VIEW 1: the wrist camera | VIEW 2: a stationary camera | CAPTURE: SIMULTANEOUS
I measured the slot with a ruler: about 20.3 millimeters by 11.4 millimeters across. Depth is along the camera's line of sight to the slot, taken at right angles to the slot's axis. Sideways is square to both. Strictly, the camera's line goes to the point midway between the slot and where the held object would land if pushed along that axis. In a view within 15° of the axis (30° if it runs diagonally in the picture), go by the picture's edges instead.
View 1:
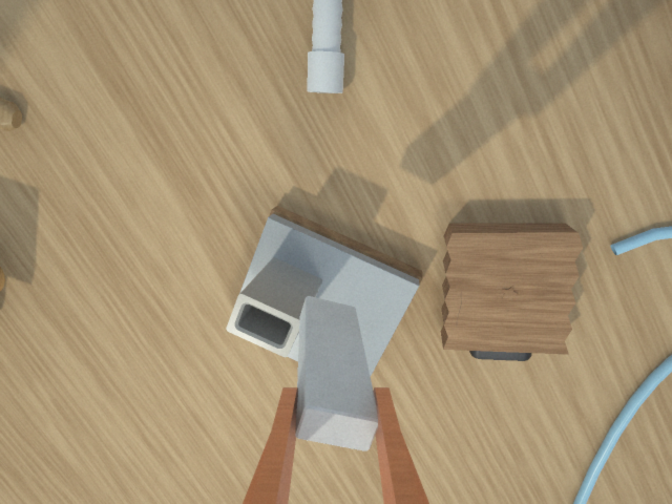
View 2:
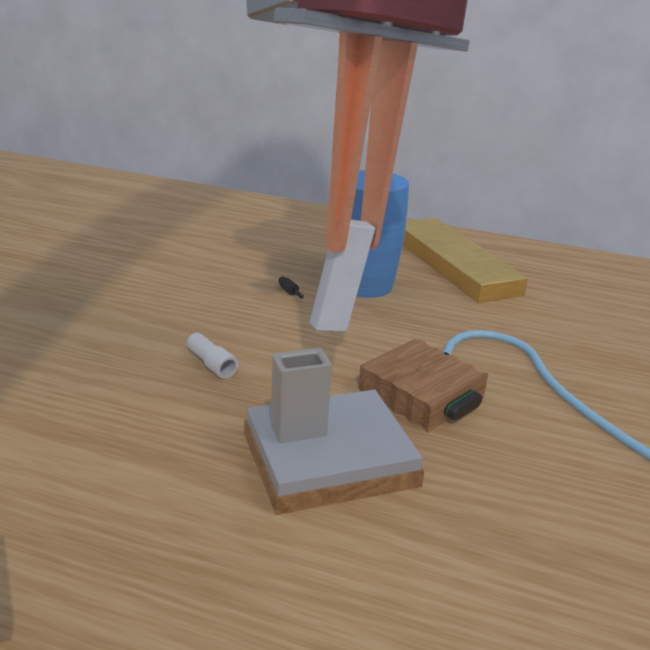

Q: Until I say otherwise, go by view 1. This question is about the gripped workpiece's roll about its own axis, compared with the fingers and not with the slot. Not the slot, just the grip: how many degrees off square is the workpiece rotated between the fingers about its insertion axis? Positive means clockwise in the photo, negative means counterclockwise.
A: 17°
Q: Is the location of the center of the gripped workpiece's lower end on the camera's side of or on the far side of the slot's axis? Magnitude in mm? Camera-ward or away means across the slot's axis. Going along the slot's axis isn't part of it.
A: 21.9 mm to the camera's side
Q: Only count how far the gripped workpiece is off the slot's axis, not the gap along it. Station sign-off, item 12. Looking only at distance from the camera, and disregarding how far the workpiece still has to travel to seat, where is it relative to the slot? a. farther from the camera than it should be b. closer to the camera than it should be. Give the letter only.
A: b
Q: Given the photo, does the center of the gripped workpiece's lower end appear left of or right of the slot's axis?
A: Right
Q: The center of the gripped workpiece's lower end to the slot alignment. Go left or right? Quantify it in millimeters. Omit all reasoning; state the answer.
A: 19.5 mm left
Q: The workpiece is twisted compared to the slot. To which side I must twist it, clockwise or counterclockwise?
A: Clockwise
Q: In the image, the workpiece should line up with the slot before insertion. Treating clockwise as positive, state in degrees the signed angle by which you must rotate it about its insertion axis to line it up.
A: +6°
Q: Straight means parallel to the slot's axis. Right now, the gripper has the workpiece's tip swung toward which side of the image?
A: Left
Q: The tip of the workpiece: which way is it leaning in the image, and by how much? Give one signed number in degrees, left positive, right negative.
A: 12°
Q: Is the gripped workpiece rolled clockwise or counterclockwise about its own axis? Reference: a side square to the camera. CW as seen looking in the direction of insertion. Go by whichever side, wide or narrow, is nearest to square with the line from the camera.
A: Clockwise
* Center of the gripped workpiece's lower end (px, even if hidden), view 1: x=327, y=312
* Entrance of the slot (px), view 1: x=263, y=326
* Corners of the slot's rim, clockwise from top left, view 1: x=244, y=304, x=291, y=325, x=281, y=347, x=236, y=326
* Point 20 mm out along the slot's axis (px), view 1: x=246, y=351
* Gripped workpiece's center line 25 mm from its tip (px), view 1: x=330, y=349
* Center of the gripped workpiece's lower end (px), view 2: x=327, y=327
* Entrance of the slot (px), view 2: x=301, y=359
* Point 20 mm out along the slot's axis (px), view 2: x=303, y=325
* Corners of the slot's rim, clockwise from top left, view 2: x=280, y=356, x=316, y=351, x=323, y=362, x=286, y=367
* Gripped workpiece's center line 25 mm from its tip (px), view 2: x=339, y=285
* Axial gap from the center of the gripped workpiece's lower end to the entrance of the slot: 5.5 mm
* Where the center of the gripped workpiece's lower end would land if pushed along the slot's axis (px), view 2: x=327, y=336
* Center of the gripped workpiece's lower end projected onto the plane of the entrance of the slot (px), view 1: x=330, y=306
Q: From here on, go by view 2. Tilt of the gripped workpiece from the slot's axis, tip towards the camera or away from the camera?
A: Towards
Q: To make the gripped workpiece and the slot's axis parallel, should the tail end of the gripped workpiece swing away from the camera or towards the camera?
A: Towards
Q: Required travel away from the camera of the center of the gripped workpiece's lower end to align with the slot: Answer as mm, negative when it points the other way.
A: -26.2
